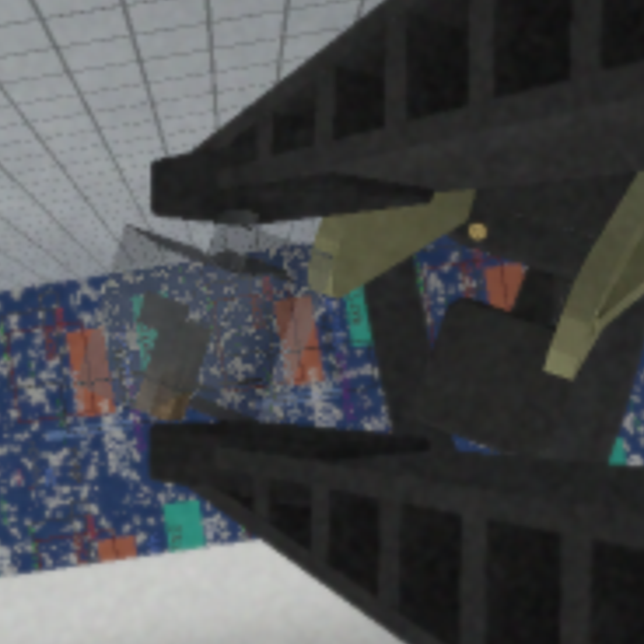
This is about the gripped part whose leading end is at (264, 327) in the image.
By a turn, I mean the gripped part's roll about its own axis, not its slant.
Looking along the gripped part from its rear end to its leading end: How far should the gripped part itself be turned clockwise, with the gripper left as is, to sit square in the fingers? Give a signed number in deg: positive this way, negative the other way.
-19

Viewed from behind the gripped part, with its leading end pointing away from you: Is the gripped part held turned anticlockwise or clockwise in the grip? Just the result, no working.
Clockwise

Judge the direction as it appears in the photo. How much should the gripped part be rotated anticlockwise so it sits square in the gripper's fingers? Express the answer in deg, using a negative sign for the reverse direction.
19
